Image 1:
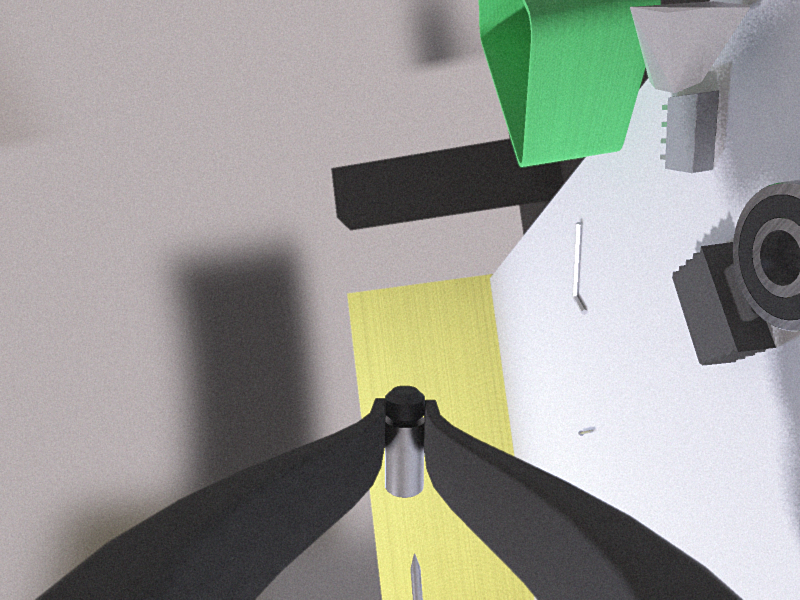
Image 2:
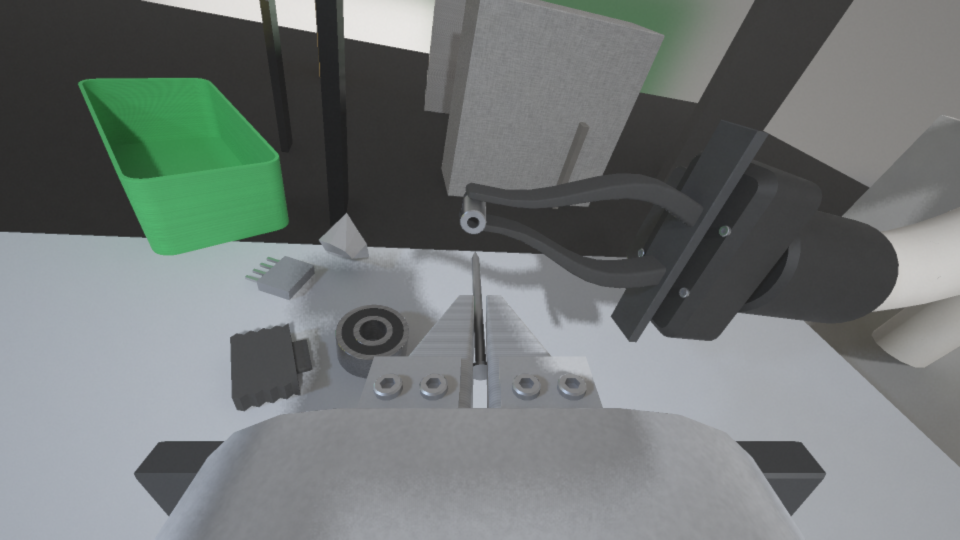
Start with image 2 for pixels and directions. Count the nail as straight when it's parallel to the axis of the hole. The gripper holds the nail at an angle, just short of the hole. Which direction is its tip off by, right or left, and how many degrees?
Left, 2 degrees

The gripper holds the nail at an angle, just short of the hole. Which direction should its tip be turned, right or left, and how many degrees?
Right, 2 degrees

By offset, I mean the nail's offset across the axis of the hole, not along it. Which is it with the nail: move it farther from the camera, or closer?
Move it closer to the camera, 3 mm.

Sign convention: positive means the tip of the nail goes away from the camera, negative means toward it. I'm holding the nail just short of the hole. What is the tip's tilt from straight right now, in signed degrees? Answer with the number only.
-5

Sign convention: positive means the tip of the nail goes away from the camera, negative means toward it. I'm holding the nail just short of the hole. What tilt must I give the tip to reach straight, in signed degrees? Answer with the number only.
5

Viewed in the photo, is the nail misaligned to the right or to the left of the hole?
Right
